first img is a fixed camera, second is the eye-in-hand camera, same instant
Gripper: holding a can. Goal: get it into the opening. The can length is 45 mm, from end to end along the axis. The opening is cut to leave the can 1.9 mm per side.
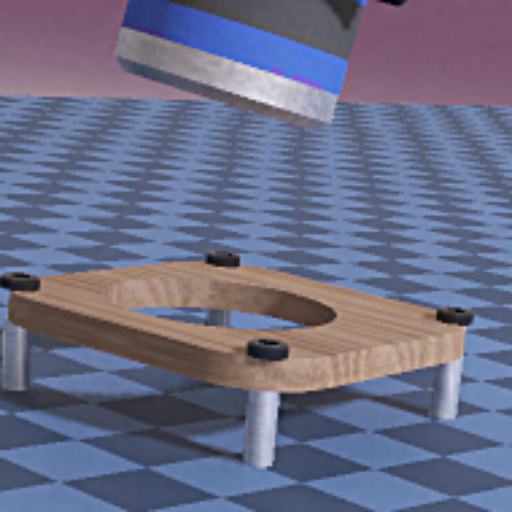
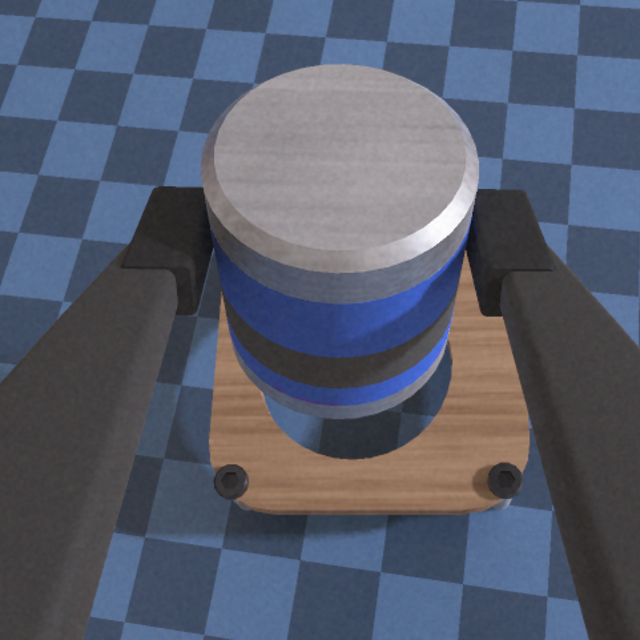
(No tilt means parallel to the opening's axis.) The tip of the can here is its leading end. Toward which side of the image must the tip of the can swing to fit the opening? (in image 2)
Right
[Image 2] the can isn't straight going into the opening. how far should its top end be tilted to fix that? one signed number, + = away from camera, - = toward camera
-9°
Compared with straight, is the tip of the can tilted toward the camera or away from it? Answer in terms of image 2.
The tip is tilted 9° toward the camera.
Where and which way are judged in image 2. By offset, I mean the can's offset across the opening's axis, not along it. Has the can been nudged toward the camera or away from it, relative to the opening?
Toward it
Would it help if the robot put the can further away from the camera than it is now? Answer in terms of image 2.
Yes
